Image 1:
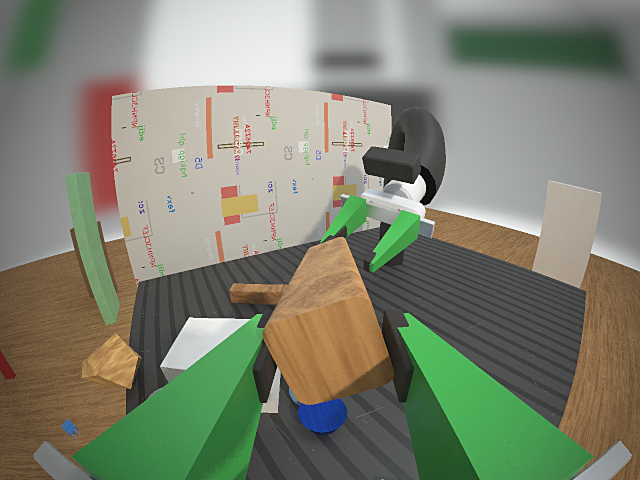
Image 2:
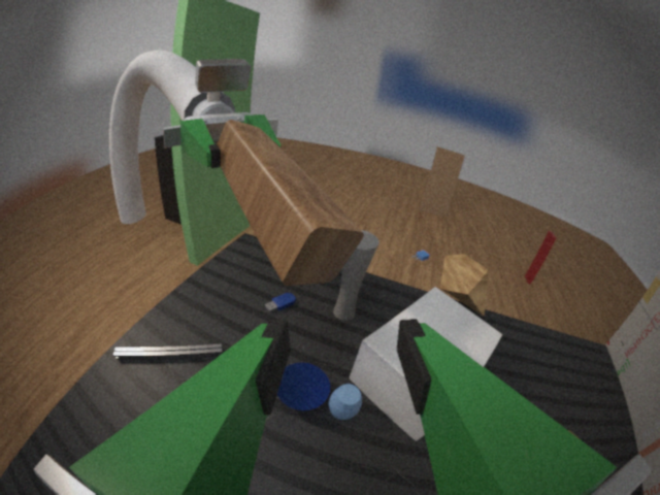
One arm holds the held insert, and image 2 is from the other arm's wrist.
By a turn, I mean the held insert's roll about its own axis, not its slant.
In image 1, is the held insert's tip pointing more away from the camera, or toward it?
away
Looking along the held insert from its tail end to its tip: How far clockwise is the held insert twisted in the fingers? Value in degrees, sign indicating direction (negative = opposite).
-20
